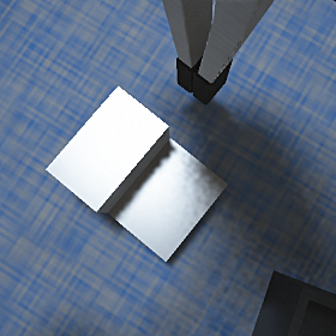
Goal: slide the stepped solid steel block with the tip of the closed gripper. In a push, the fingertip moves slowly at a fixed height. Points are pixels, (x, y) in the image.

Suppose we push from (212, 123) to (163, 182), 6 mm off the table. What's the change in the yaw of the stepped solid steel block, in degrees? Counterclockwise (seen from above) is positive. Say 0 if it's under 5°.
-19

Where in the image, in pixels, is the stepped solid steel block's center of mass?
(133, 169)

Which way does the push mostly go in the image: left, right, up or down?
down
